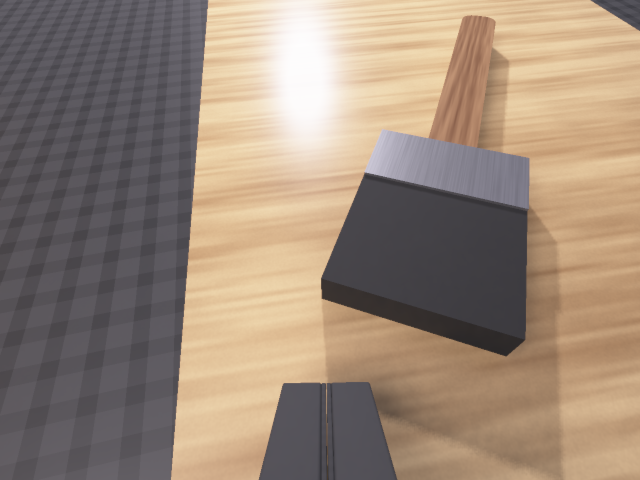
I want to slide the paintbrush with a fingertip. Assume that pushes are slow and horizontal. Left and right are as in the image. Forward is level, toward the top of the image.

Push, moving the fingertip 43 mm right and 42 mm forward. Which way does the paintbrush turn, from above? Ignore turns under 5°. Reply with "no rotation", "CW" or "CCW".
CCW

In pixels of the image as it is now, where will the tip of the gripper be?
[469, 263]
